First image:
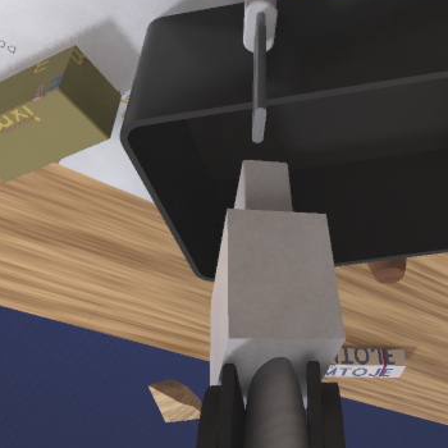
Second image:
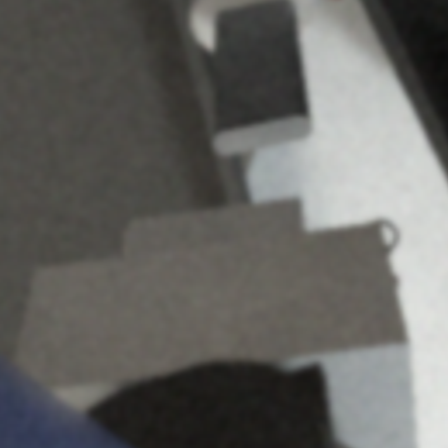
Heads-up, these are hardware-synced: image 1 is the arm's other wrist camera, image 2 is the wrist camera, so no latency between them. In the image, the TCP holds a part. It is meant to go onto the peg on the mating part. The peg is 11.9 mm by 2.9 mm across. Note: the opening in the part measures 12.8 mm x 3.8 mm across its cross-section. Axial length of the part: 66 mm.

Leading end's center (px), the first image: (259,189)
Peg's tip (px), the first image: (259,125)
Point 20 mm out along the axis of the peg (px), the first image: (258,184)
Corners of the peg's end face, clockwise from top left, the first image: (255,107), (266,108), (262,142), (251,142)
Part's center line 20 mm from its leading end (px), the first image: (263,269)
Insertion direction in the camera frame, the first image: [-0.04, -0.74, 0.68]
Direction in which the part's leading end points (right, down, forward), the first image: [-0.09, -0.75, 0.66]
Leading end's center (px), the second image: (220,249)
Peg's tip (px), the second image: (263,136)
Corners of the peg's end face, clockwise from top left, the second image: (212,134), (309,114), (313,137), (217,157)
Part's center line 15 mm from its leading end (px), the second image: (220,313)
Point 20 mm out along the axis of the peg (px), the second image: (268,209)
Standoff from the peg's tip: 26.3 mm
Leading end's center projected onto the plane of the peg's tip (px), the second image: (219,147)
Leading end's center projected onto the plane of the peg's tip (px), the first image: (259,109)
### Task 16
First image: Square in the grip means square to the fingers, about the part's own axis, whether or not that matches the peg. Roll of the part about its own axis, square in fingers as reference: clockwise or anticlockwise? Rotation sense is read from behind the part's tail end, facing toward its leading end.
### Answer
Clockwise
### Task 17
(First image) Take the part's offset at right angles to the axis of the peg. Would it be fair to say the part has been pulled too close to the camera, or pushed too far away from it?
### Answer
pulled
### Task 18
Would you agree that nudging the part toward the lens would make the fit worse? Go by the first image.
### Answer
Yes
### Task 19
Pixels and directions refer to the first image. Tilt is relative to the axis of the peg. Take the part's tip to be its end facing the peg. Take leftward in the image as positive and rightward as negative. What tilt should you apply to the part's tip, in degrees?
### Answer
-3°
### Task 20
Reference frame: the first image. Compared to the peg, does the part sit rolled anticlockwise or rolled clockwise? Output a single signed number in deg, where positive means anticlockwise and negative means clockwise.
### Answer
-4
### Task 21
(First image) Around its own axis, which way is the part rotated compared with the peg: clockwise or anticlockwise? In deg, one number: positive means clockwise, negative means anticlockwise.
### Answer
4
